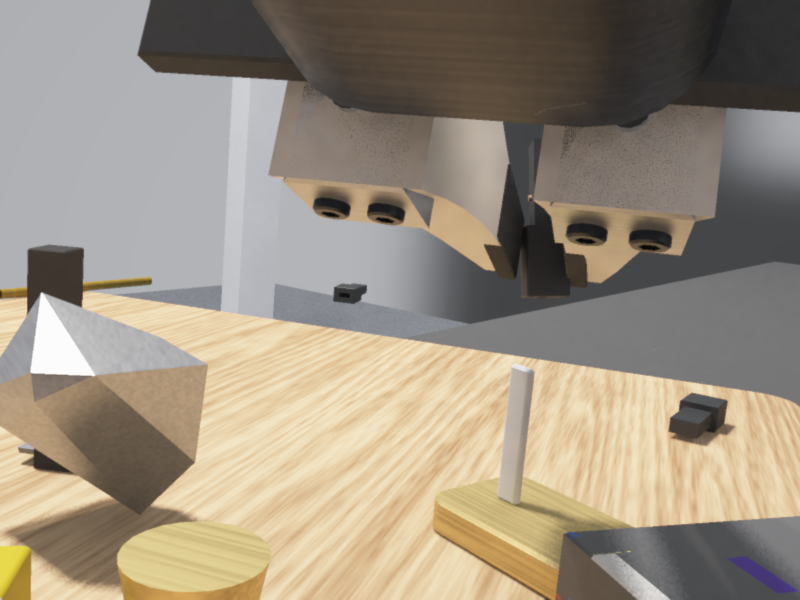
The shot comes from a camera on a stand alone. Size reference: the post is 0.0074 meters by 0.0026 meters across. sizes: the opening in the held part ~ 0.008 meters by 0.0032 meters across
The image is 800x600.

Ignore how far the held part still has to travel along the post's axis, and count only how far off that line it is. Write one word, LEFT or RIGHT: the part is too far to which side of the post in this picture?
RIGHT

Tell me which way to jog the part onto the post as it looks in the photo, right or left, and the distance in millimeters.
Left, 3.4 millimeters

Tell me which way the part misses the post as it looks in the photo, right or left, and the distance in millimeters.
Right, 3.4 millimeters

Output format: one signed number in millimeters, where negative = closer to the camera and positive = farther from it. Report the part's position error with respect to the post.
-3.2

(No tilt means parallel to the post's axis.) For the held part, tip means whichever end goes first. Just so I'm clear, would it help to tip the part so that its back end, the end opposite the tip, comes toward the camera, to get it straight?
Yes

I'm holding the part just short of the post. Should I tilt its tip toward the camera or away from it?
Away from the camera.

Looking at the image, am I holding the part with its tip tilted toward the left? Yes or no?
No

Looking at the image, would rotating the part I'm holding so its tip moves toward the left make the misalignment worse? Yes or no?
No
